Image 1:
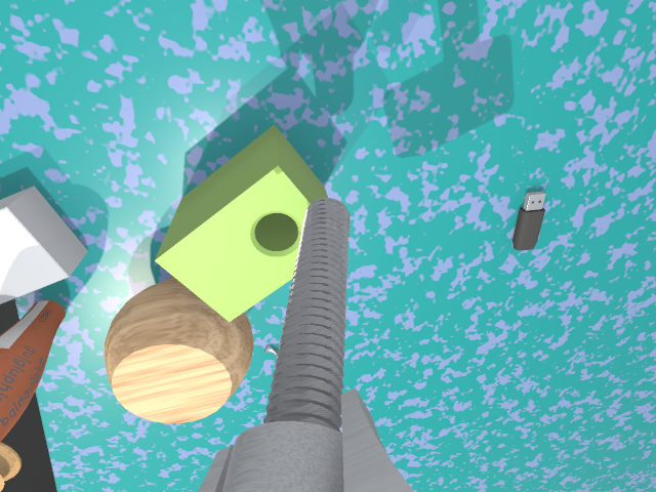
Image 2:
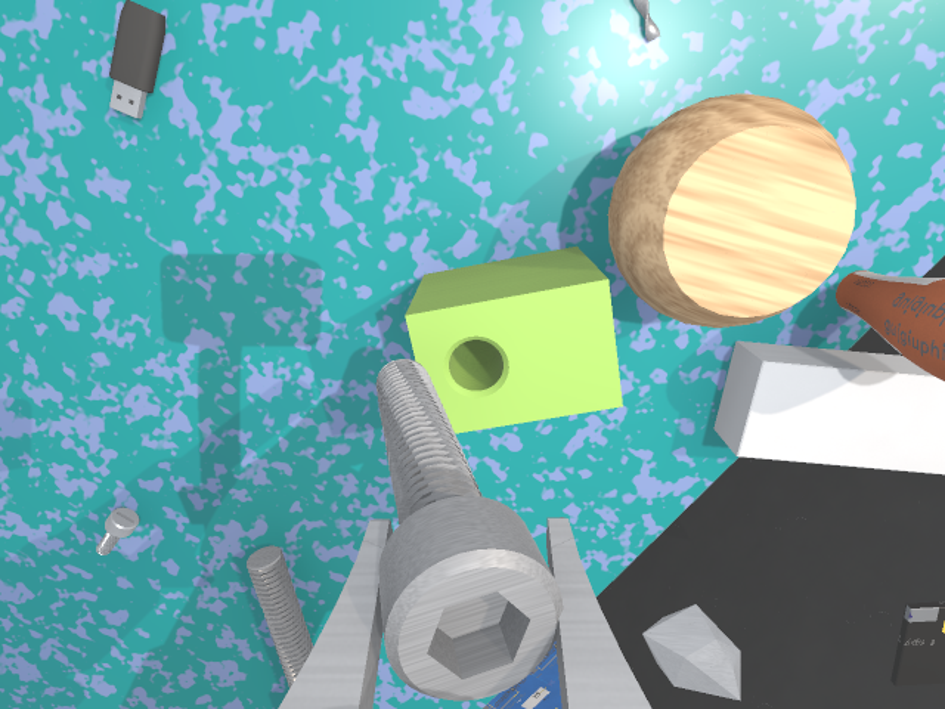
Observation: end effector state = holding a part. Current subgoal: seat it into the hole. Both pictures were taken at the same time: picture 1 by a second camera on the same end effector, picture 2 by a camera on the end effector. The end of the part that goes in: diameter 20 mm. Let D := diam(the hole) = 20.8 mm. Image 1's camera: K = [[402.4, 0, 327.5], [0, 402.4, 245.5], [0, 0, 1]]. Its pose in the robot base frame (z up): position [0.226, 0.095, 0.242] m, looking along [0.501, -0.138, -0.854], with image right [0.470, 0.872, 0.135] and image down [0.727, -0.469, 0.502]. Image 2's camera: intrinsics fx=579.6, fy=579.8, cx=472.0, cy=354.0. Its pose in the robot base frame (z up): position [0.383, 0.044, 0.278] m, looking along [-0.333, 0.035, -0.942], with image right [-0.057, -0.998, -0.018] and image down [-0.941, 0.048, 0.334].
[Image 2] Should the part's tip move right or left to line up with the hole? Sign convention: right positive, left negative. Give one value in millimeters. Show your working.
Tip at (403, 383), hole at (476, 367)
Gap along the axis ≈ 10.2 mm
Pushed straight in, it lands at (406, 373)
Its miss has a component of 67.3 px left
Scale that way ≈ 2.66 px/mm
Offset = 67.3 / 2.66 = 25.3 mm
So: 25.3

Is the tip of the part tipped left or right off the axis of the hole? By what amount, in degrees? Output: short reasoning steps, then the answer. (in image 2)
Tip at (403, 383)
50 mm back along its center line: (421, 444)
If it were straight, that would be at (379, 451)
The difference has a component of 39.7 px right
At about 3.57 px/mm, that's 39.7 / 3.57 = 11.1 mm
Its tail end leans asin(11.1 / 50) = 13° that way, so its tip points left
So: left, 13°

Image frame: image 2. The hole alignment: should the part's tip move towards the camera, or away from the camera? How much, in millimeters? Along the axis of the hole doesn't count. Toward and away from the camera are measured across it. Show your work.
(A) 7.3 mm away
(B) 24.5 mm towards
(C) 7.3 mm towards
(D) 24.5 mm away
Image 2: tip at (403, 383), hole at (476, 367)
Image 1: tip at (327, 215), hole at (276, 234)
Let g be the gap along the axis, d the offset away from image 2's camera, and s the offset to the right in image 2
s ≈ -25.3 mm
In image 2 it looks 6.6 mm out along the axis: 0.36 g + 0.92 d + 0.15 s = 6.6
In image 1 it looks -7.2 mm out along the axis: 0.48 g - 0.85 d + 0.23 s = -7.2
Solving: g = 10.1 mm, d = 7.3 mm
So: C

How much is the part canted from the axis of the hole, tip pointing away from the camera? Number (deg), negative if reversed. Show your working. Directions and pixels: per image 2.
Tip at (403, 383)
50 mm back along its center line: (421, 444)
If it were straight, that would be at (379, 451)
The difference has a component of 11.7 px towards the camera
At about 3.15 px/mm, that's 11.7 / 3.15 = 3.7 mm
Its tail end leans asin(3.7 / 50) = 4° that way, so its tip points away from the camera
So: 4
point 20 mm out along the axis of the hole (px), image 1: (278, 256)
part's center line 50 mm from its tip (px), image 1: (318, 296)
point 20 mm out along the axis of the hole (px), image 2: (475, 388)
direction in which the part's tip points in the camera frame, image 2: [-0.22, -0.30, 0.93]
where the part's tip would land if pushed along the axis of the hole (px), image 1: (324, 206)

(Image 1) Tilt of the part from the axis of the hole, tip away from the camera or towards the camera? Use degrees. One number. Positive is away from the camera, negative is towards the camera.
-6

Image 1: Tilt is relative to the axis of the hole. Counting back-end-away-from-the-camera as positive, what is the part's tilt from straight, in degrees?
6 degrees
